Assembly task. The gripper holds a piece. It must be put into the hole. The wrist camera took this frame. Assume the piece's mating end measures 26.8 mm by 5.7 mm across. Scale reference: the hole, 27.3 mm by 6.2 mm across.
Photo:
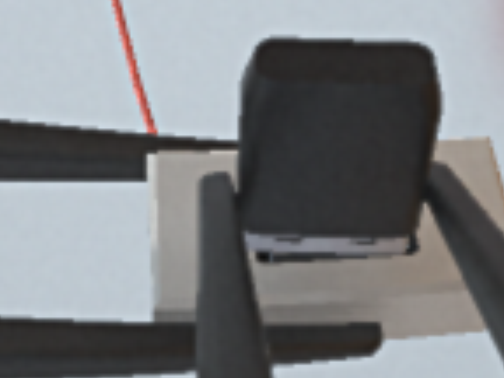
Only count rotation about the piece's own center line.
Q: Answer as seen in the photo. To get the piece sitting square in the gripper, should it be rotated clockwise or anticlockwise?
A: anticlockwise

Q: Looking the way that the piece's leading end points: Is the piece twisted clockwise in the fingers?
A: yes

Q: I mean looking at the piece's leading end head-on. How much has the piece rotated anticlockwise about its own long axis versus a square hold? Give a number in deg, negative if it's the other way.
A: 6

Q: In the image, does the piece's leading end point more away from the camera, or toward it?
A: away

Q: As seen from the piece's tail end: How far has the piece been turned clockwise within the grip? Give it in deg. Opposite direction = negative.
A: 6
